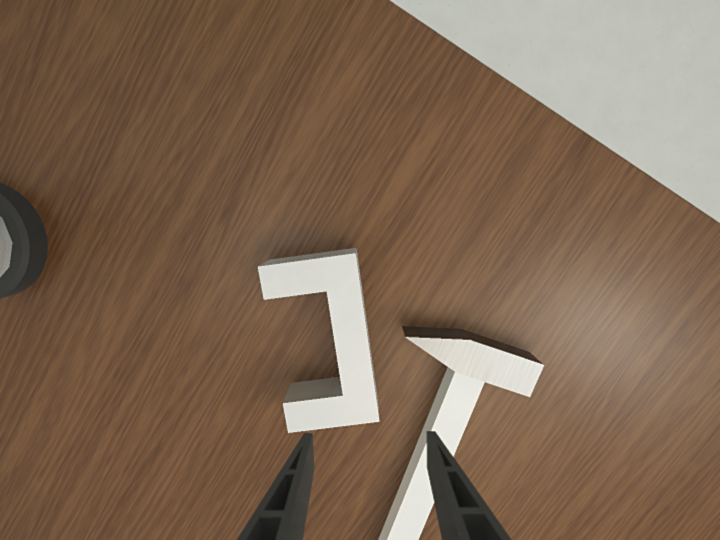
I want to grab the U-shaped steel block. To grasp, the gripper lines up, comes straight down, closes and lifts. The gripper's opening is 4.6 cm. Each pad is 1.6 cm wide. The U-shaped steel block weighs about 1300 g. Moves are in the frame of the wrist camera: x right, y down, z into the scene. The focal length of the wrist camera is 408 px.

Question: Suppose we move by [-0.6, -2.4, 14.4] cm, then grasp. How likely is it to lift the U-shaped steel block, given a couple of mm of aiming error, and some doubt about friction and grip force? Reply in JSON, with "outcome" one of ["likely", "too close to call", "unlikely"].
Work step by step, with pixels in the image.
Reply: Open fingertips: [326, 336] and [387, 334]
Their height above the table: 0.7 cm
Way in: clear.
The fingers overlap it by 2.6 cm from their tips.
Width at the pads: 2.5 cm
Once gripped, the pads press on it about 5° from head-on.
Weight: about 1300 g
Center of mass: [333, 337], 1.3 cm horizontally from the middle of where it's gripped
The pads can hold that.
Answer: {"outcome": "likely"}
